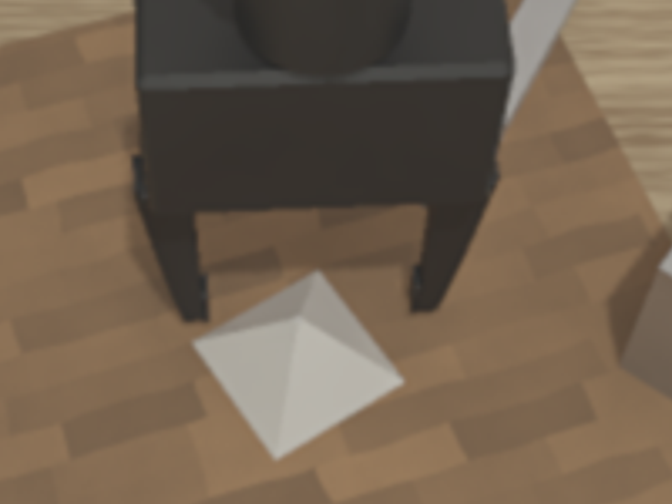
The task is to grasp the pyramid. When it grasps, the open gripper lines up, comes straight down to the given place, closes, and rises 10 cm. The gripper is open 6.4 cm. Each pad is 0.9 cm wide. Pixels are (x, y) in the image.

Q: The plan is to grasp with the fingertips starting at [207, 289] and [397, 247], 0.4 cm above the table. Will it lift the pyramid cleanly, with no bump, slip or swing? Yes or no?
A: No
